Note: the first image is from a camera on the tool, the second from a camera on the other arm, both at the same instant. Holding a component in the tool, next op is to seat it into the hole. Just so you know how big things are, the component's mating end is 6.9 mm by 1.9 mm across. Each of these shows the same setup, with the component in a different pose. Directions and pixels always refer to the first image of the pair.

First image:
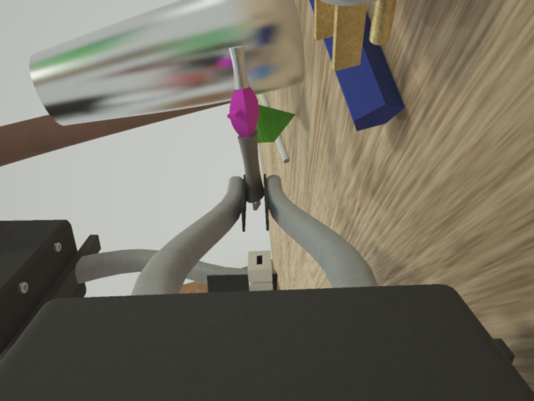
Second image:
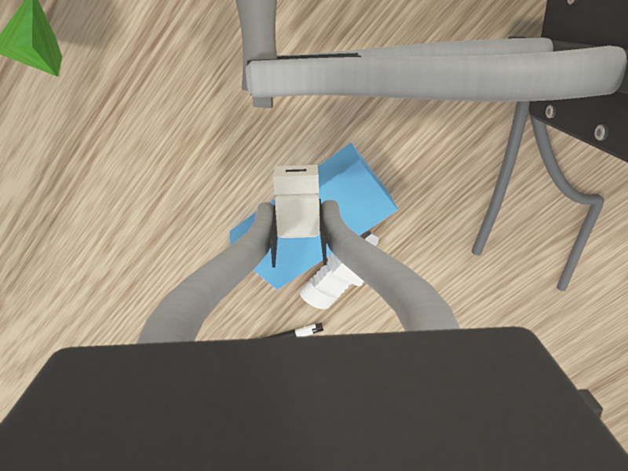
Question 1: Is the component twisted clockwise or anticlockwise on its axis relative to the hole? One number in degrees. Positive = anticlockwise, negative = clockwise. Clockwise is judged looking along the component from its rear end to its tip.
-18

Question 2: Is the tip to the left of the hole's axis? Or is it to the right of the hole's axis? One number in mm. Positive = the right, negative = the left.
1
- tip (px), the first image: [257, 207]
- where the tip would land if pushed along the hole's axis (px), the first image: [259, 248]

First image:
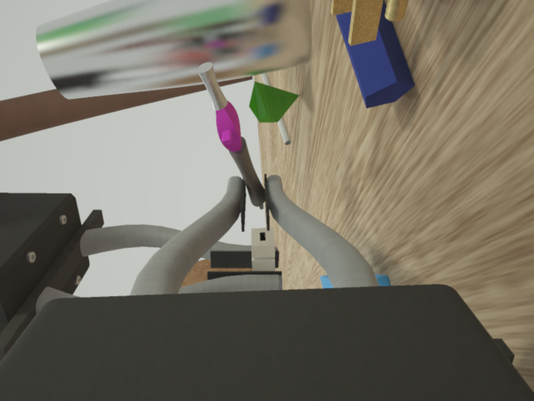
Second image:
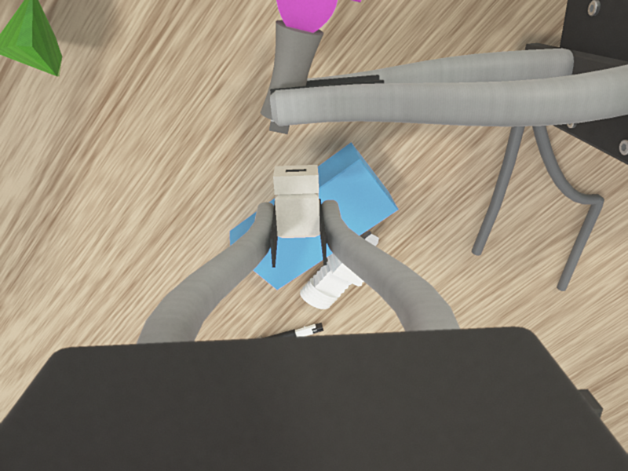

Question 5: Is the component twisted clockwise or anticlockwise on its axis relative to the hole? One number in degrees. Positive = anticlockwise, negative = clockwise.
0
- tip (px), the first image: [261, 204]
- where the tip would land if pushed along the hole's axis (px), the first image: [262, 230]
